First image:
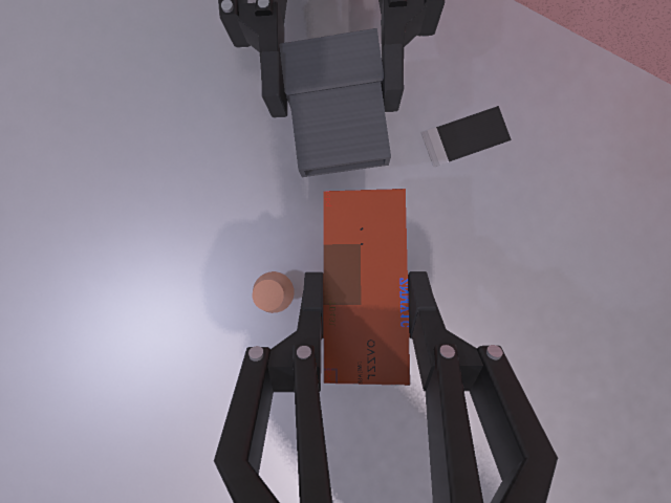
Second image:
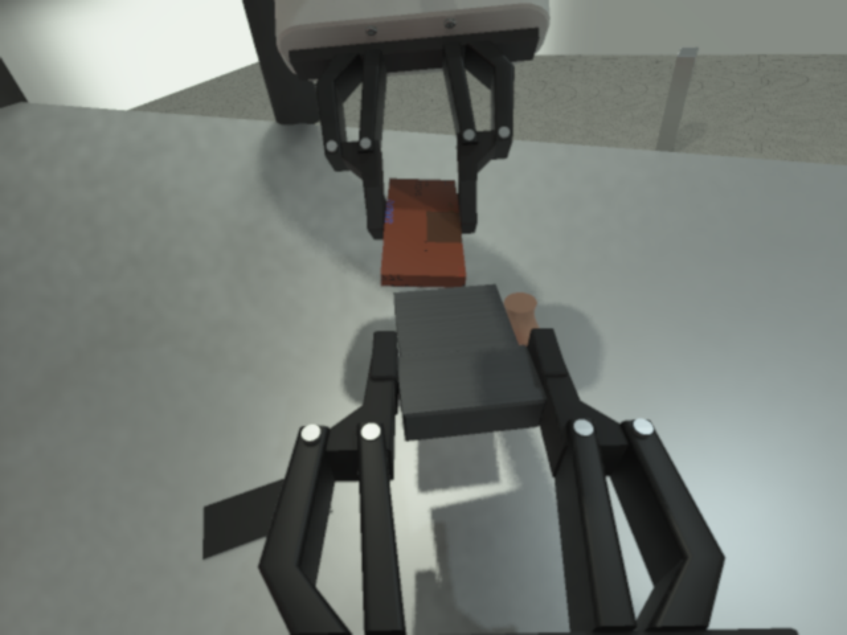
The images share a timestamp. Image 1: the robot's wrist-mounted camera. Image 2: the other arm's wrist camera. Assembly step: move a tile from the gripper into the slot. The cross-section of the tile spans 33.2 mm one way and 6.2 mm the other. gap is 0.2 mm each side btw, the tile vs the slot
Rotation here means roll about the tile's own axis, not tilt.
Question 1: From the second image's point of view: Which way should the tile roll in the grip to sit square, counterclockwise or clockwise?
Counterclockwise
